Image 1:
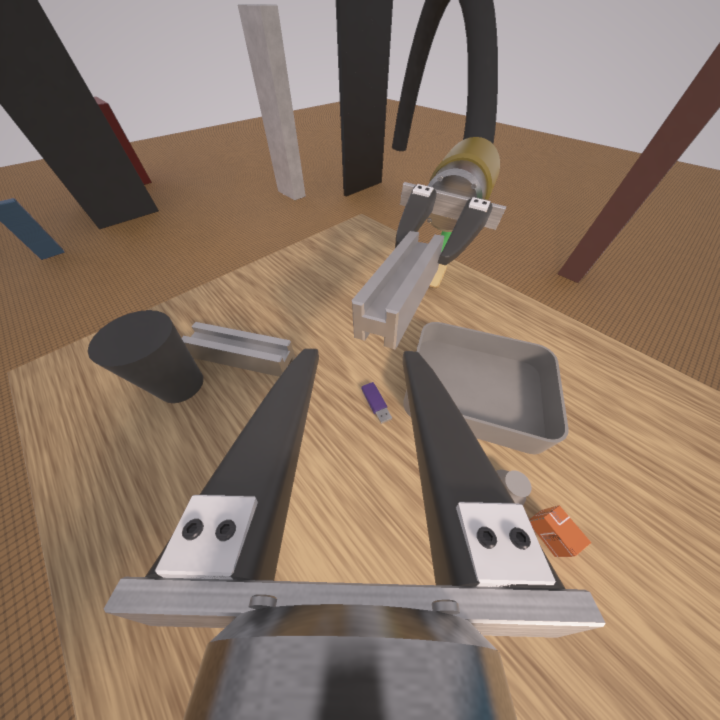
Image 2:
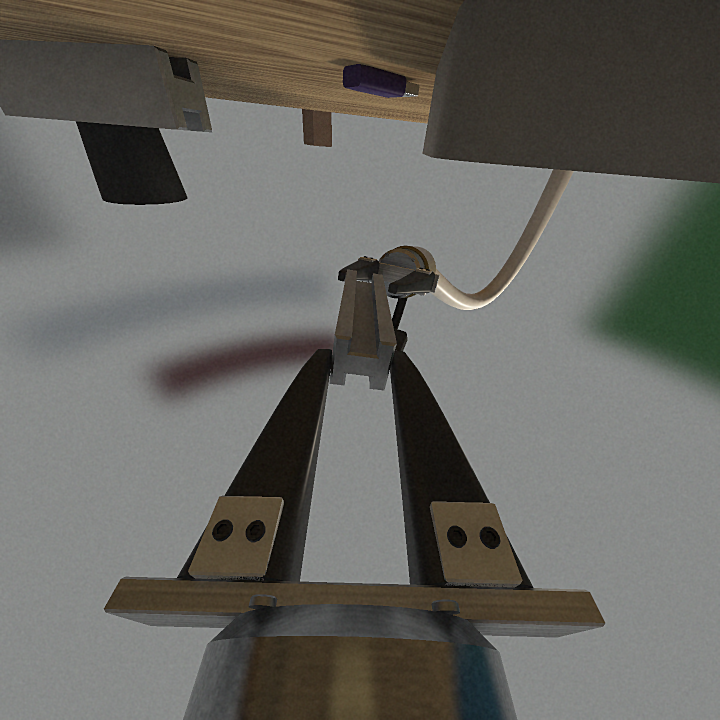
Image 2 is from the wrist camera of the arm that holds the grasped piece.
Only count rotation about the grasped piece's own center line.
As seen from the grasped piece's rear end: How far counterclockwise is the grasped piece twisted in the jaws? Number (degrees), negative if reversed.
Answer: -7.4

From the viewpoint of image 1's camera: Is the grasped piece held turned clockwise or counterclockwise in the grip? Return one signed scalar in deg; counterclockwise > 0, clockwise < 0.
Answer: 7.4
